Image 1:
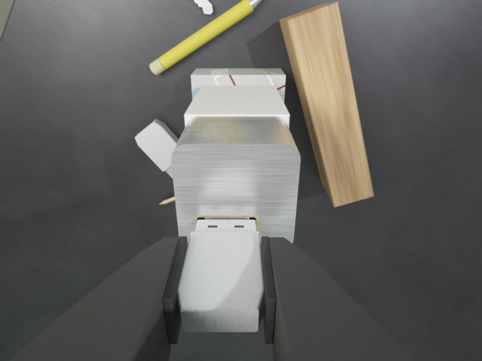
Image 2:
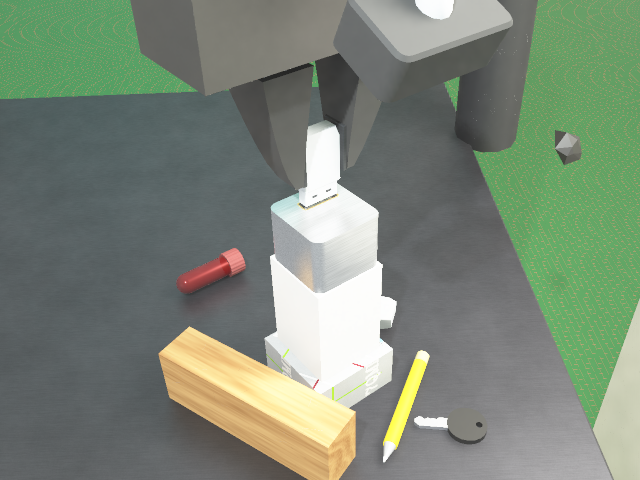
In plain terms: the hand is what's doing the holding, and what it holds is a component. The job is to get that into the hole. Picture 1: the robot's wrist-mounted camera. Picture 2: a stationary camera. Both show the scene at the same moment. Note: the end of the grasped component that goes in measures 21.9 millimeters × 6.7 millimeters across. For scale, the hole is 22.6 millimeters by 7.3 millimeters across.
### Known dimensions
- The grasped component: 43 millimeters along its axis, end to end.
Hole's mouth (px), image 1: (226, 225)
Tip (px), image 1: (226, 226)
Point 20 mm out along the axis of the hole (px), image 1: (224, 259)
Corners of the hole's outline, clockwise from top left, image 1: (196, 217), (256, 217), (255, 233), (197, 233)
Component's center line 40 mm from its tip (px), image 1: (220, 311)
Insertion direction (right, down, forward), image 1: [0.00, -0.45, 0.90]
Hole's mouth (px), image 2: (318, 199)
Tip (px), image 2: (318, 197)
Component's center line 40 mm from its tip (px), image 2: (316, 133)
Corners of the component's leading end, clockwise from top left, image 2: (299, 202), (330, 188), (337, 193), (306, 207)
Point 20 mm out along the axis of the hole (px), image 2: (317, 169)
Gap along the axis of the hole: 1.5 mm
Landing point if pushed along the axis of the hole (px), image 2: (318, 199)
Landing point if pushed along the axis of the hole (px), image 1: (226, 224)
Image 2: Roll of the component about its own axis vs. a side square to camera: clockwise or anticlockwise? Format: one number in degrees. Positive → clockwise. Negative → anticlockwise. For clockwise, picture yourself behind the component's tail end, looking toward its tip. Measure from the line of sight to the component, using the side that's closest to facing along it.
-36
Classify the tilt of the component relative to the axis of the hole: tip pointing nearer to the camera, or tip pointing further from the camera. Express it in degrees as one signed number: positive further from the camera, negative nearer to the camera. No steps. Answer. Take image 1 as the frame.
0
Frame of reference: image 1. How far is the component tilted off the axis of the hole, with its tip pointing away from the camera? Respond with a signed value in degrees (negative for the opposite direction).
0
